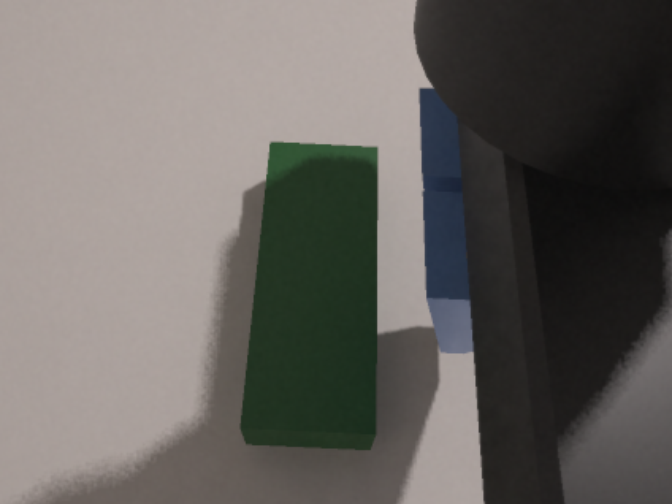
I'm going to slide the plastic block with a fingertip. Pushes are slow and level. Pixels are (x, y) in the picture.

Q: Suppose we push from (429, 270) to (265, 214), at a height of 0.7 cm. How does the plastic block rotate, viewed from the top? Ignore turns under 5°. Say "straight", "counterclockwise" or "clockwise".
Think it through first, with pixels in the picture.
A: In the picture, it goes mostly left.
The center of mass is at (316, 285).
The push's line passes above the center of mass.
Pushing left, above the center of mass, turns it counterclockwise.
Answer: counterclockwise
